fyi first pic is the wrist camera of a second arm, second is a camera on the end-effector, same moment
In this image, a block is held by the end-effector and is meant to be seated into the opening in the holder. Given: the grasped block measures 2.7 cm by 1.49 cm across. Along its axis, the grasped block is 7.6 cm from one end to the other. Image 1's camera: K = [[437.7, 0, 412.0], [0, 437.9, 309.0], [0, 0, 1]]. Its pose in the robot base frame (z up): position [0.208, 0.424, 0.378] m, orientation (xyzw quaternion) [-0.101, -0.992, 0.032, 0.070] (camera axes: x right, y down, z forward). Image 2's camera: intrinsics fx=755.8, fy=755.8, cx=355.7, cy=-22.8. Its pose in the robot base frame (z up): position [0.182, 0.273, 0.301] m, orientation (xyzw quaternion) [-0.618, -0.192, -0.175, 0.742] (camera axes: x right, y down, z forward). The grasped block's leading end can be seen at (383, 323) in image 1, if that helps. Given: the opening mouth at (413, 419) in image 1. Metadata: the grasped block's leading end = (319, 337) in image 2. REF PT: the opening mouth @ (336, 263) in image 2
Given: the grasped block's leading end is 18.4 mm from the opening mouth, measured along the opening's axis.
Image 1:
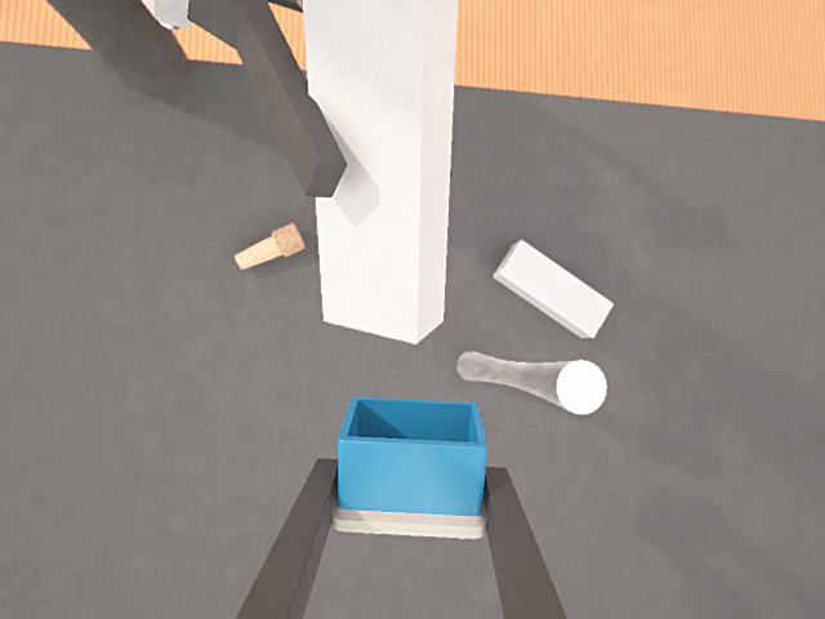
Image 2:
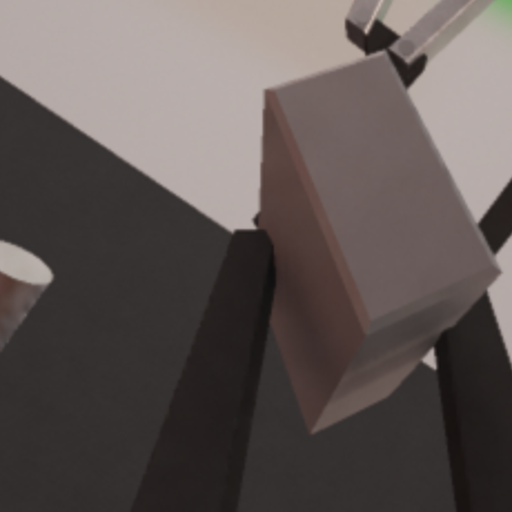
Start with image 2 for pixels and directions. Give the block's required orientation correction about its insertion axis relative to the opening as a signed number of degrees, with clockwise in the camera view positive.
-26°
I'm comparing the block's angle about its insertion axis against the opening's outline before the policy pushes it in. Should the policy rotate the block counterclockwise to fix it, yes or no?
Yes.
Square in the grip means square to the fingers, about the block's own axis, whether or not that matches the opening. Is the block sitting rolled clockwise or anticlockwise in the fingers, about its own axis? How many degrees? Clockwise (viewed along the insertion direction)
25° anticlockwise
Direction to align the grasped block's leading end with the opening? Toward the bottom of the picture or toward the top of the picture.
up
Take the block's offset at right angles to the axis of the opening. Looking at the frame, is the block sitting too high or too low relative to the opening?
Too low
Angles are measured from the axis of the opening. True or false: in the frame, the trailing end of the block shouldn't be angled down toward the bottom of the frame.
False
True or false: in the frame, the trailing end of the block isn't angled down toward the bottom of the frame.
True
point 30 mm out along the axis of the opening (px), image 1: (419, 296)
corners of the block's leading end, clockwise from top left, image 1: (328, 322), (357, 306), (438, 324), (415, 344)
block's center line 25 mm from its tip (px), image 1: (382, 227)
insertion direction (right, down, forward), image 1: [-0.04, 0.96, 0.28]
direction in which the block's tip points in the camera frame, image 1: [-0.01, 0.93, 0.37]
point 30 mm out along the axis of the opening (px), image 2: (338, 223)
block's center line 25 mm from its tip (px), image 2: (332, 302)
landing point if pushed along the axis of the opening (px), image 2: (319, 352)
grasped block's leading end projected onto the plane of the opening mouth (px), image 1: (382, 388)
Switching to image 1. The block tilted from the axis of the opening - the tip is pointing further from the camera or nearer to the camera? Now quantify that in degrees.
5° further
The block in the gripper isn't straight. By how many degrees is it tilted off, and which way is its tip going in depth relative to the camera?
5°, tip away from the camera
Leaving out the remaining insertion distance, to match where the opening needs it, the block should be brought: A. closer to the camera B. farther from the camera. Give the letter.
A
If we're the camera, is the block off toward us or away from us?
away from us
